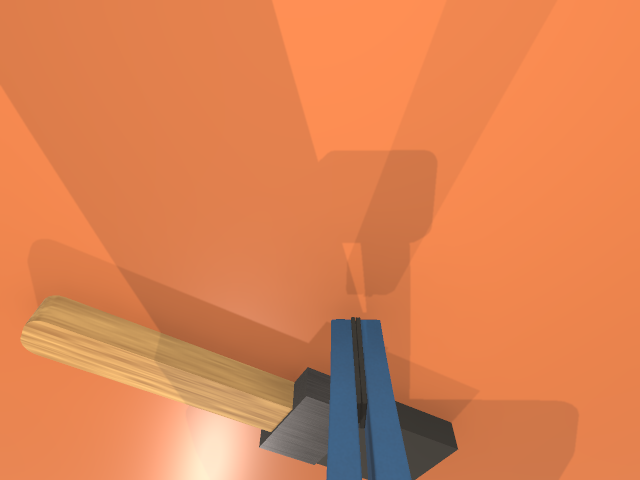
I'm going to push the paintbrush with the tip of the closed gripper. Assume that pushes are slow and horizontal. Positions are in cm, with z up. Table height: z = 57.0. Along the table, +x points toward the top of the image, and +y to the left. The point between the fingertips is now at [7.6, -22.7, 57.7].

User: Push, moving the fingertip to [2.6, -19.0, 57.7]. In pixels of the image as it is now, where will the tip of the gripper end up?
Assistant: [256, 416]

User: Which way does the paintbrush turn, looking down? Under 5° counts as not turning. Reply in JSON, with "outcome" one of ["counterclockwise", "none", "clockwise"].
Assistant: {"outcome": "counterclockwise"}

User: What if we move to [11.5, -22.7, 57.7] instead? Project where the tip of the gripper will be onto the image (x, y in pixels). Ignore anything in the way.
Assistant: [360, 234]

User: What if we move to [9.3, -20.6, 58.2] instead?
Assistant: [287, 300]

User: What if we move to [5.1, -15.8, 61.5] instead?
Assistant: [126, 478]

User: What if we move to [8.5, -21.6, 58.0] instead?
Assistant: [319, 314]
